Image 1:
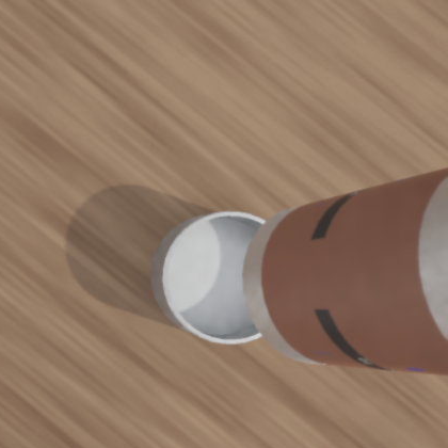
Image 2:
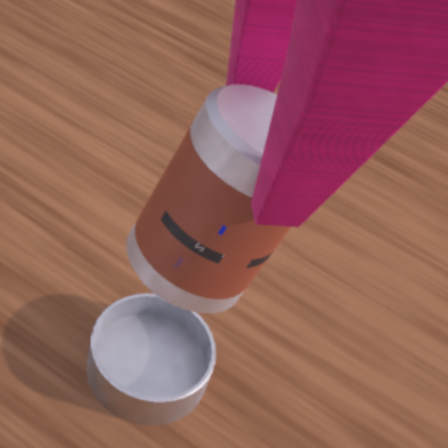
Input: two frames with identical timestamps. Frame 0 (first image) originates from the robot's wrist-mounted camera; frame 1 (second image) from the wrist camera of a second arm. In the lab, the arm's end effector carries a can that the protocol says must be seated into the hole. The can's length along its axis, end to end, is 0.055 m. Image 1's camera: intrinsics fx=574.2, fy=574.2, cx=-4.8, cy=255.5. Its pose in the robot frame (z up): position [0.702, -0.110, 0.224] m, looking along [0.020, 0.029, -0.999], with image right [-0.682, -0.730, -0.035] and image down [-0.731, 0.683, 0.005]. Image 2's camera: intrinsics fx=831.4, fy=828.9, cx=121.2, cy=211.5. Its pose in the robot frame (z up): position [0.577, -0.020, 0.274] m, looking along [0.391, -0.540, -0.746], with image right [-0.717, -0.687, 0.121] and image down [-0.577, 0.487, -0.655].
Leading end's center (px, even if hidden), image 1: (303, 284)
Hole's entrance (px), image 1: (230, 277)
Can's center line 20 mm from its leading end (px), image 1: (378, 278)
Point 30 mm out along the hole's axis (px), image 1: (274, 282)
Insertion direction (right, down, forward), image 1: [0.04, -0.01, 1.00]
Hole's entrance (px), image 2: (154, 344)
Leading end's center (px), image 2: (181, 268)
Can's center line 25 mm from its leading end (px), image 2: (220, 208)
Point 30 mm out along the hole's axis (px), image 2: (168, 290)
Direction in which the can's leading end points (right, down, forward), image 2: [-0.39, 0.70, 0.60]
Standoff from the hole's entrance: 41.1 mm
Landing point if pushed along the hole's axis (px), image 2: (159, 344)
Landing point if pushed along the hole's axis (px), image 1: (236, 277)

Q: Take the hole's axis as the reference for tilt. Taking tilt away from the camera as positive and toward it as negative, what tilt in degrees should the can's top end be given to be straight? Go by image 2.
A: -12°

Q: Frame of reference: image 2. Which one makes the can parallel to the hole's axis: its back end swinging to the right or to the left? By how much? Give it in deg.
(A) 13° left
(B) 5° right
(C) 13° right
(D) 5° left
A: A

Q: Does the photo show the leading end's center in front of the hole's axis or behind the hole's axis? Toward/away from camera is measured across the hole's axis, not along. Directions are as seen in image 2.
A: Behind

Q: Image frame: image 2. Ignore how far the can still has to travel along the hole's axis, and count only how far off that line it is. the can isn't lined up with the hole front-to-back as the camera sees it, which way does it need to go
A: forward, toward the camera
